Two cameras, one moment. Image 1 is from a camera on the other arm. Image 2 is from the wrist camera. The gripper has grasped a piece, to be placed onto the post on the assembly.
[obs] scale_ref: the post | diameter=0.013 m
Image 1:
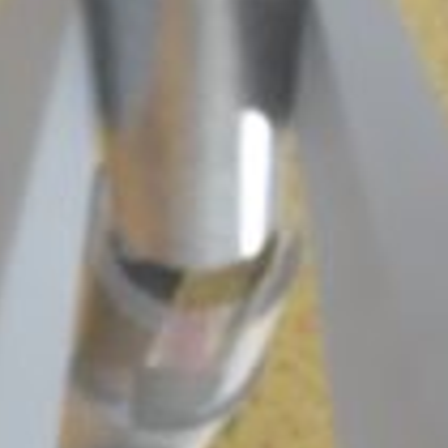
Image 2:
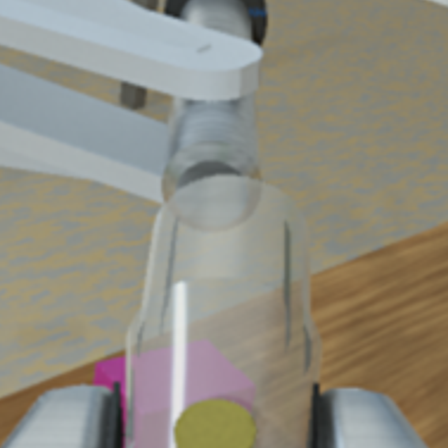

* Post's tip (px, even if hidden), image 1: [196, 198]
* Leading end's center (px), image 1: [192, 229]
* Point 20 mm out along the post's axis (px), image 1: [196, 299]
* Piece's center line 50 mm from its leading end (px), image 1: [121, 437]
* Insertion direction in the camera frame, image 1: [0.00, -0.55, -0.84]
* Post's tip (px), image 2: [211, 194]
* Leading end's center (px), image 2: [231, 239]
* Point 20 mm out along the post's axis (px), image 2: [209, 276]
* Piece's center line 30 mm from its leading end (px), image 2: [219, 431]
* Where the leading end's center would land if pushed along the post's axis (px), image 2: [230, 196]
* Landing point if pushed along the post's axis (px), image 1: [192, 169]
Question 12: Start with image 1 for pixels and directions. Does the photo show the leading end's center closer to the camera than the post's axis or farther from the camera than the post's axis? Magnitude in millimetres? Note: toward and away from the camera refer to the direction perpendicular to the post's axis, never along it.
Farther, 2.5 mm
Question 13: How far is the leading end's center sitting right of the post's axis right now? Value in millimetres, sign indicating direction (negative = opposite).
-0.3
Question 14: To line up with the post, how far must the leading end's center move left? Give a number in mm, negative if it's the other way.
-0.3
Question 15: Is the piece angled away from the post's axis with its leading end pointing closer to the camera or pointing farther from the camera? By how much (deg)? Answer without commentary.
Farther, 2.4°
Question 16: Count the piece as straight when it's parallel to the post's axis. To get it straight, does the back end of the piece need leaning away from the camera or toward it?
Away from the camera
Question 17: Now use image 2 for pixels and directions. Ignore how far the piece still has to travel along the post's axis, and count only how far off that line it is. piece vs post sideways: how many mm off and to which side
2.5 mm, right
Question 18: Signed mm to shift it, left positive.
2.5 mm
